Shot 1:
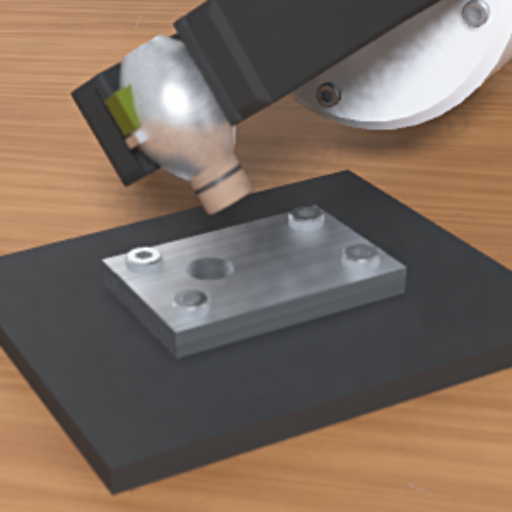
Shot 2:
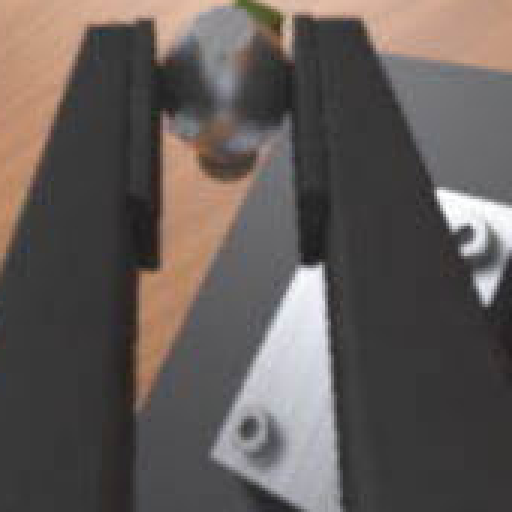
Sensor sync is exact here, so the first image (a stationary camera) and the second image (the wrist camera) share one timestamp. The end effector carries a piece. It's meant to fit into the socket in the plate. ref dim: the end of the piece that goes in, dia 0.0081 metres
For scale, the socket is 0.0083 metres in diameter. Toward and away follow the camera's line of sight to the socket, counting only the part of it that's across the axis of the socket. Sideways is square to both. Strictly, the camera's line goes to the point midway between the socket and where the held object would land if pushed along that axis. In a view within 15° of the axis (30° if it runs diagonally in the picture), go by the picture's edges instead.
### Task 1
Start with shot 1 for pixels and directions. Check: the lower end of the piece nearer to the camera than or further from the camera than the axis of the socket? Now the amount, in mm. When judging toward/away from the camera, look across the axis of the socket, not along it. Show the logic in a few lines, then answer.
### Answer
Shot 1: leading end at (231,201), socket at (209,268)
Shot 2: leading end at (227,157), socket at (397,292)
Let g be the gap along the axis, d the offset away from shot 1's camera, and s the offset to the right in shot 1
s ≈ 3.5 mm
In shot 1 it looks 10.0 mm out along the axis: 0.88 g + 0.47 d = 10.0
In shot 2 it looks 27.1 mm out along the axis: 0.6 g - 0.78 d + 0.17 s = 27.1
Solving: g = 20.9 mm, d = -17.9 mm
So: Nearer, 17.9 mm
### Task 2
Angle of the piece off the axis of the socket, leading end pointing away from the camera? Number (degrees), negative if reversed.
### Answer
-20
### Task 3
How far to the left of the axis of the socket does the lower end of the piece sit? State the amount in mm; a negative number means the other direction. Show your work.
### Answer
Leading end at (231,201), socket at (209,268)
Gap along the axis ≈ 20.8 mm
Pushed straight in, it lands at (231,320)
Its miss has a component of 21.4 px to the right
Scale that way ≈ 6.03 px/mm
Offset = 21.4 / 6.03 = 3.5 mm
So: -3.5
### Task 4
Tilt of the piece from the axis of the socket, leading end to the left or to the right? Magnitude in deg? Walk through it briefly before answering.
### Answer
Leading end at (231,201)
20 mm back along its center line: (164,85)
If it were straight, that would be at (230,73)
The difference has a component of 66.9 px to the left
At about 6.86 px/mm, that's 66.9 / 6.86 = 9.8 mm
Its rear end leans asin(9.8 / 20) = 29° that way, so its leading end points to the right
So: Right, 29°
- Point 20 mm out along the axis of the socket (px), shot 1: (208,160)
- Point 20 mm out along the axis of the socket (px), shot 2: (312,226)
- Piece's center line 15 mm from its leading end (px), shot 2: (225,89)
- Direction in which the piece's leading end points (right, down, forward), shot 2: [0.07, 0.60, 0.79]
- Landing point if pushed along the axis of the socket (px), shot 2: (313,224)
